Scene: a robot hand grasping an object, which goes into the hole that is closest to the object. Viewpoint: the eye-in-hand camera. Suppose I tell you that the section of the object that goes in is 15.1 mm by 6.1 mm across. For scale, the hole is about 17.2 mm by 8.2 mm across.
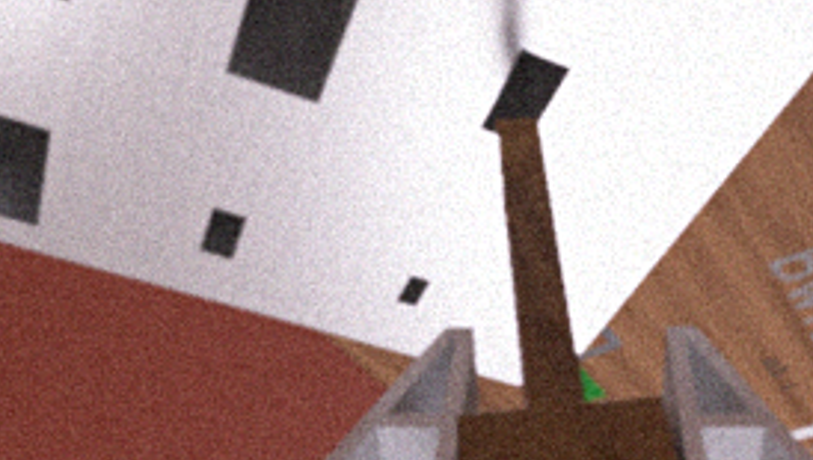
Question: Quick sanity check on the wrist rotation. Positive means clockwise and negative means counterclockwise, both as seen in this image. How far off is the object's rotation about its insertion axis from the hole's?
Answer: -26°
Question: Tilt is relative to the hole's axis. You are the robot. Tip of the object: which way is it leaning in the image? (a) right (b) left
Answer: b
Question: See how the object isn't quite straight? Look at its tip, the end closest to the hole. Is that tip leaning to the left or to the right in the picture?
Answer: Left
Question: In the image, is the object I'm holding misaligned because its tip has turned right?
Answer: No
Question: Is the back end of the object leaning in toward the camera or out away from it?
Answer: toward
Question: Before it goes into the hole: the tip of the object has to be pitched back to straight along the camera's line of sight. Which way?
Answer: Toward the lens
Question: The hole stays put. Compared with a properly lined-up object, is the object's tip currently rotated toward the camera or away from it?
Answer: The tip is rotated 7° away from the camera.
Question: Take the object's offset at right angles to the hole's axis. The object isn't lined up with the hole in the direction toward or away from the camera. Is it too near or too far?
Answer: Too far
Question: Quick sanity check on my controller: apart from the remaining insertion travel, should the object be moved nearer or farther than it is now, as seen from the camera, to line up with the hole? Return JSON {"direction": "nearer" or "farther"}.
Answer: {"direction": "nearer"}
